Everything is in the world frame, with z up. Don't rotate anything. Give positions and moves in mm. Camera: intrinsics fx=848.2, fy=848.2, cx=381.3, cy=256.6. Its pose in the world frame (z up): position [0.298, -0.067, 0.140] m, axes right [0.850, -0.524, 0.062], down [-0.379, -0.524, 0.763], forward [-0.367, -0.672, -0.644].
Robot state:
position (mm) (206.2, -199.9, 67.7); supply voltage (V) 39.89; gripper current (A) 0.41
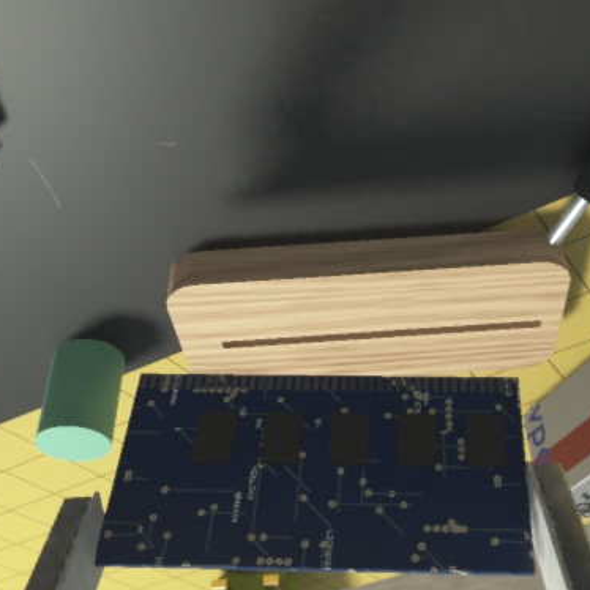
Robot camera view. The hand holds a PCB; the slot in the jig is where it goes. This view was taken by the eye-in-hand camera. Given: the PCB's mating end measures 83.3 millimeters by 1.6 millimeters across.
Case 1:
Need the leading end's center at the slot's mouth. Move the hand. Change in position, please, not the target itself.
(-1.6, -29.0, -28.4)
